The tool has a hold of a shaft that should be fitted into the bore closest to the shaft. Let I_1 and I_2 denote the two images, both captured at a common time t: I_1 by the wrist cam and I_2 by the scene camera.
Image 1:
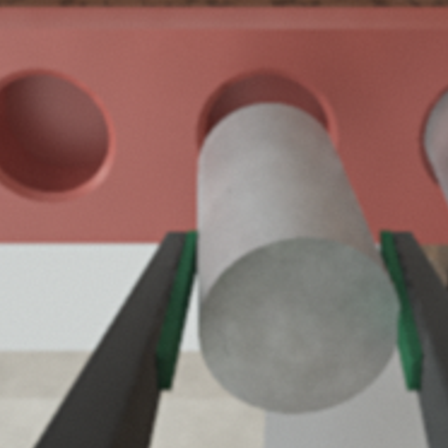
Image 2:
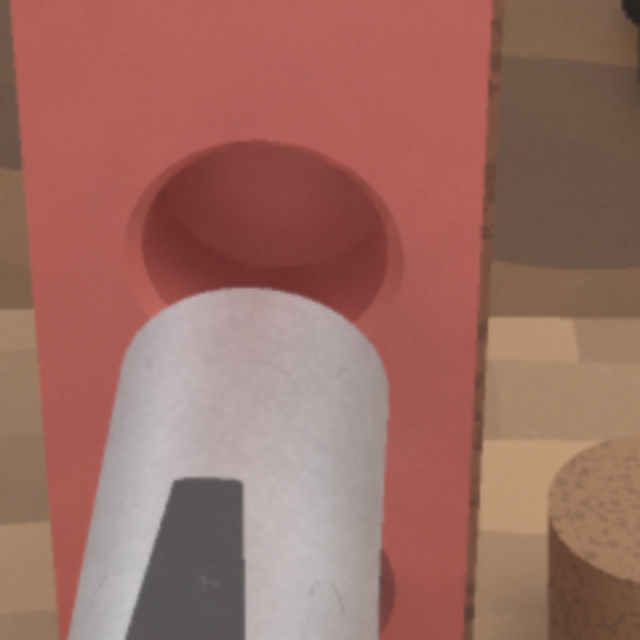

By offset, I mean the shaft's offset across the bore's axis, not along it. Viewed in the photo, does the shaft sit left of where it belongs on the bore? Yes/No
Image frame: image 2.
No
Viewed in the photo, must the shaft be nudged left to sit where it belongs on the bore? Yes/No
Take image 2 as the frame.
Yes
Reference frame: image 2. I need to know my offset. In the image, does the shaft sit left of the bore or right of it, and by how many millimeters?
Right of it, 1.0 mm
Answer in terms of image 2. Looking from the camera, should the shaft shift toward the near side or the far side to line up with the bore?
Near side
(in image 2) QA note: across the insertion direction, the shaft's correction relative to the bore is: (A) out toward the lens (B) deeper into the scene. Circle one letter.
A
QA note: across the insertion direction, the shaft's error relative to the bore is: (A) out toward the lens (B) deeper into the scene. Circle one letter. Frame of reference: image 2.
B
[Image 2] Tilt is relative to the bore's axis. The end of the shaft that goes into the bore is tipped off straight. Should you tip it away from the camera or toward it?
away
